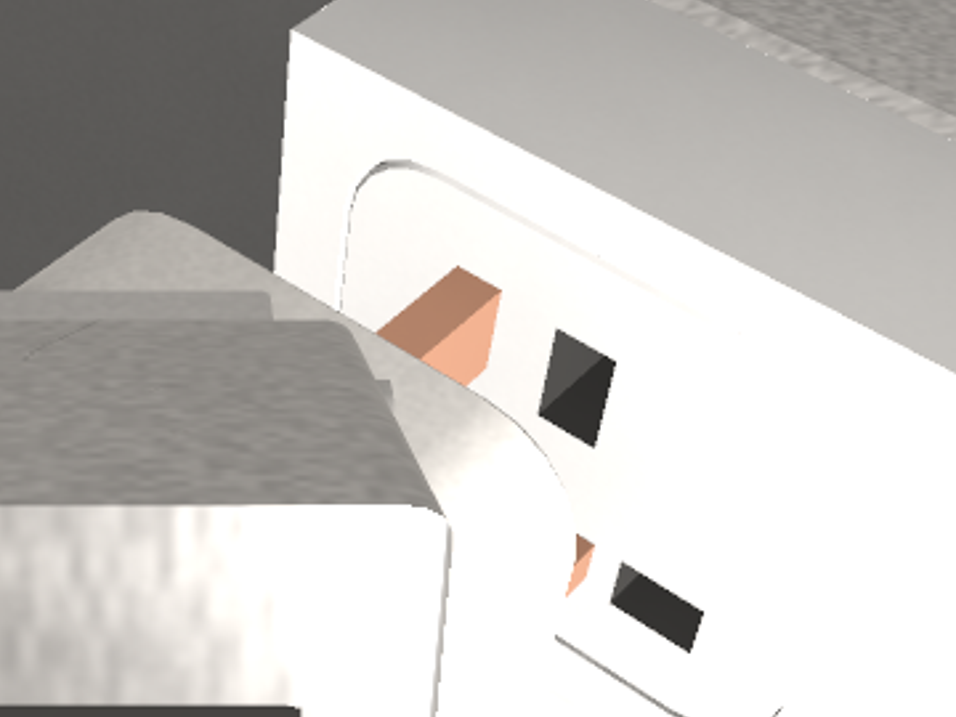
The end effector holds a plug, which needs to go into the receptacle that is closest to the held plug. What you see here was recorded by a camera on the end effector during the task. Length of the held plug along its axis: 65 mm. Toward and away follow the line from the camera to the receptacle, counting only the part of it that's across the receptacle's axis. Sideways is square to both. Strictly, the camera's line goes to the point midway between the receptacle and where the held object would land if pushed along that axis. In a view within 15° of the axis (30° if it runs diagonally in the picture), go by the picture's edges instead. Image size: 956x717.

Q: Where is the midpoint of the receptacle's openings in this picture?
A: (560, 457)
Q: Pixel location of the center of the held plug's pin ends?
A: (462, 385)
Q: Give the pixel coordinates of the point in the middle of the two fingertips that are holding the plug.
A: (82, 636)
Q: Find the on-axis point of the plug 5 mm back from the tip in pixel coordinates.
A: (424, 419)
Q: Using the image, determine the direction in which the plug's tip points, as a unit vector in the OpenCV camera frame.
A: [0.68, -0.55, 0.49]
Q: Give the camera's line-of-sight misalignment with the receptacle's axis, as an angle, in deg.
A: 51°
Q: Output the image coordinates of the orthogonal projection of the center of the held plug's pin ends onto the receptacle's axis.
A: (538, 477)
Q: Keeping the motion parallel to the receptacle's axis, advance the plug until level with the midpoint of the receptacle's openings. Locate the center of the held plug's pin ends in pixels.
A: (485, 366)
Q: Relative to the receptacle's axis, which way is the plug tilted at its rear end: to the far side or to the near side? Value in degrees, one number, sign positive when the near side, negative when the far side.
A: 0
